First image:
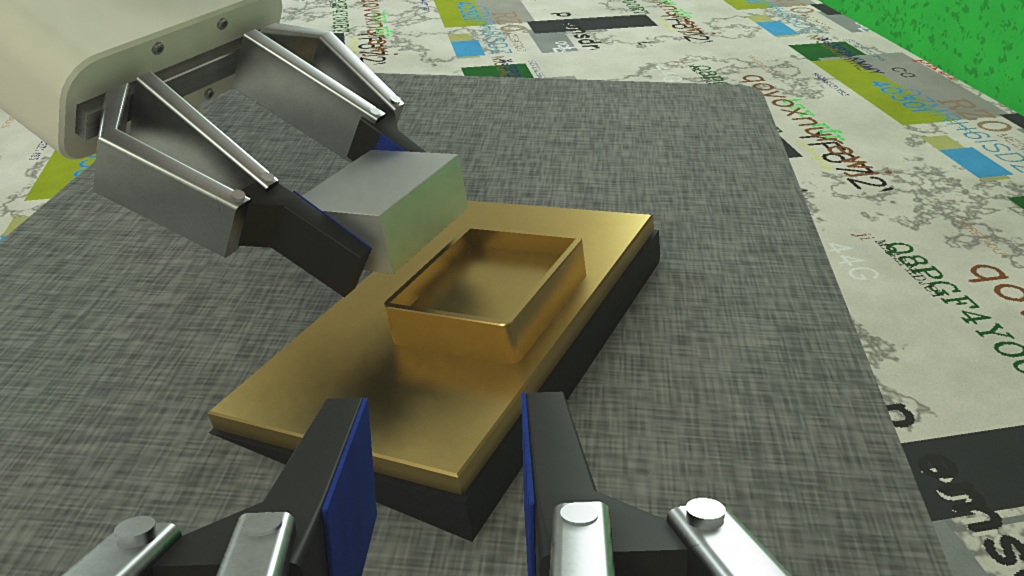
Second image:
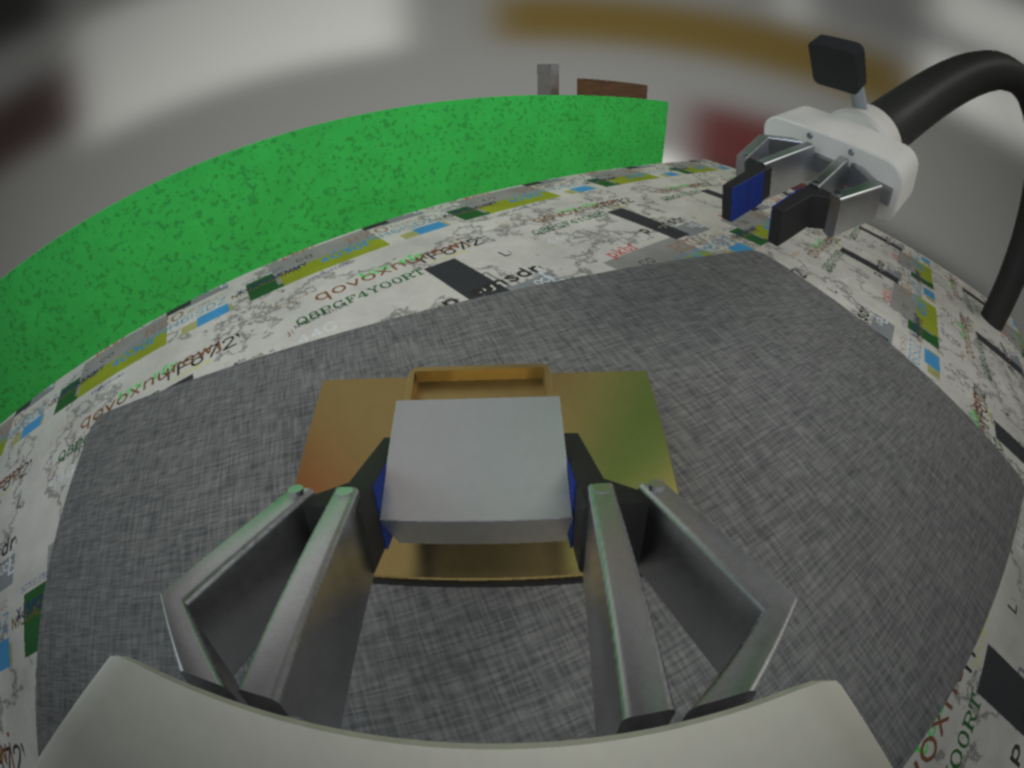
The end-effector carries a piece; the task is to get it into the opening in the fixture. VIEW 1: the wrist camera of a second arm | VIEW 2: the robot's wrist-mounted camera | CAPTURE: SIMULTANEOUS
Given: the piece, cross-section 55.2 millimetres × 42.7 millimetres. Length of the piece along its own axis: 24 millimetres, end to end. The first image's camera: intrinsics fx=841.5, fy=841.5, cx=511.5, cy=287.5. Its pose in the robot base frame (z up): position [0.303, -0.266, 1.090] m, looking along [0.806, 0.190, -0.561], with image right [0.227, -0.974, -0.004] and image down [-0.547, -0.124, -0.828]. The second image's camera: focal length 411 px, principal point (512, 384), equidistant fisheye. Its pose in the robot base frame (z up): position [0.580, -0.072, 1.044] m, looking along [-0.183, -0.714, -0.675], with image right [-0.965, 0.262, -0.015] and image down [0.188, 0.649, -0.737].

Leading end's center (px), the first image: (388, 234)
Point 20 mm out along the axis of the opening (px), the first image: (477, 222)

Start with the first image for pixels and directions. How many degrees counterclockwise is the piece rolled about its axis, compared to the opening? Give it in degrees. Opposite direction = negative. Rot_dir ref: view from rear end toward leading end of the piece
0
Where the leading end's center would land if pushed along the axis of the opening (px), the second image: (483, 499)
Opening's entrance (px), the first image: (486, 269)

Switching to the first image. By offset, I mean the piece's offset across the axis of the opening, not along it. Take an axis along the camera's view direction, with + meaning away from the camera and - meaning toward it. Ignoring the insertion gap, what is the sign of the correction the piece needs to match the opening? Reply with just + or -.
-

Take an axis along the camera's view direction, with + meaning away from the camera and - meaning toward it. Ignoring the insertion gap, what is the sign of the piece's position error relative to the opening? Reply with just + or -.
+
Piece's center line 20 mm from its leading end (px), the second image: (476, 460)
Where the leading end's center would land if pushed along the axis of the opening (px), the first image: (394, 262)
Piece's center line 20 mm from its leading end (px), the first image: (376, 188)
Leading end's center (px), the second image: (481, 486)
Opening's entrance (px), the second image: (477, 412)
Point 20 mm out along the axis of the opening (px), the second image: (473, 383)
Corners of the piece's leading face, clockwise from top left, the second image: (410, 436), (554, 432), (564, 541), (399, 543)
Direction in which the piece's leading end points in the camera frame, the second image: [0.01, 0.62, 0.78]

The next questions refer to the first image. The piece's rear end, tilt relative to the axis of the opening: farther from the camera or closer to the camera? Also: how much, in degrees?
0 degrees

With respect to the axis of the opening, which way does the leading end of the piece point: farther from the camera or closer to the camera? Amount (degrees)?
0 degrees

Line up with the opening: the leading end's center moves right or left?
Right

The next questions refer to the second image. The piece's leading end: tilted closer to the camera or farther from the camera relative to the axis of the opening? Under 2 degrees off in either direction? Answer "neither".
neither
